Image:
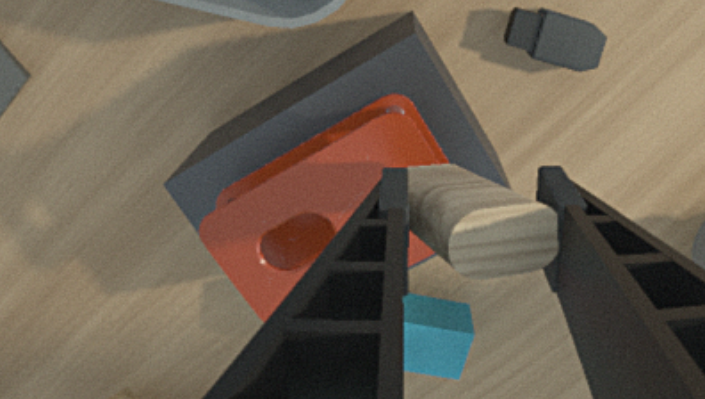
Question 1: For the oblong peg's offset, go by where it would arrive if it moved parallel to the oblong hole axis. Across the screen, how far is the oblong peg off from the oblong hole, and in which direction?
29.9 mm to the right
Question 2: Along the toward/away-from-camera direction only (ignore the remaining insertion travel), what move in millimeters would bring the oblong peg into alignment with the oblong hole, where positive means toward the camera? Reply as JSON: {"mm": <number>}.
{"mm": -25.4}
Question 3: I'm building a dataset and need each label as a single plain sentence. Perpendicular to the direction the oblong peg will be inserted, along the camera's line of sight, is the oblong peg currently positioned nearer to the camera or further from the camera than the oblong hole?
It is positioned nearer to the camera.
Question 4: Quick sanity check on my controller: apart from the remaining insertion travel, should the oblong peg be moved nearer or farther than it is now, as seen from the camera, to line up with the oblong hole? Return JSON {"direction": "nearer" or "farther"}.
{"direction": "farther"}
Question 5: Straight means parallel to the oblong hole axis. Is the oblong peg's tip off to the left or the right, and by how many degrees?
The left, 14°
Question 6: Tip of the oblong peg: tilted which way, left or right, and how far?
14° to the left
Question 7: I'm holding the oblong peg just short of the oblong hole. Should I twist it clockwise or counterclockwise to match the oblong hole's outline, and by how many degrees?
Counterclockwise, 31 degrees.
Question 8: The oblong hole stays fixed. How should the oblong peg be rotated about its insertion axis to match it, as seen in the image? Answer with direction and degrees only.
counterclockwise 31 degrees
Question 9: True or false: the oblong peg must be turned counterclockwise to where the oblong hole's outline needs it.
True
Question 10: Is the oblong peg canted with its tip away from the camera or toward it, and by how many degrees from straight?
Tip away from the camera, 13°
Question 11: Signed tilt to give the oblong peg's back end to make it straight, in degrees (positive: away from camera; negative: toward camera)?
+13°
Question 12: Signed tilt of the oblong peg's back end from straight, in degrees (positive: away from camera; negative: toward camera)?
-13°
